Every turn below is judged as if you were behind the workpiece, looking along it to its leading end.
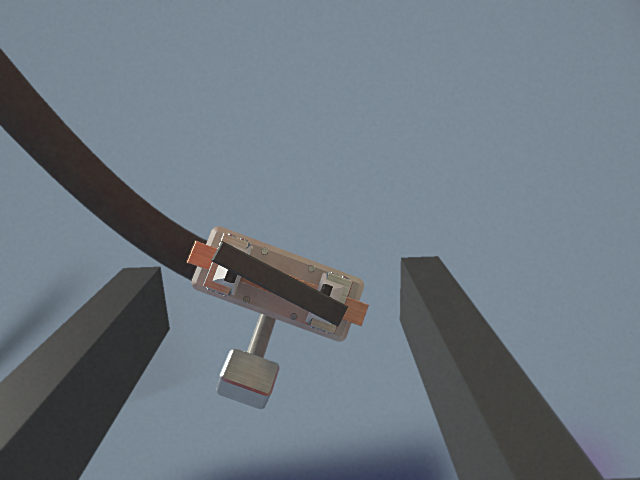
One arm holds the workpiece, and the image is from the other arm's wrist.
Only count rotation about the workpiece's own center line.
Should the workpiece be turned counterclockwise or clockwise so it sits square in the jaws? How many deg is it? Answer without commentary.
clockwise, 7.1°
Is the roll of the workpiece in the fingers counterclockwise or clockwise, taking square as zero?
counterclockwise
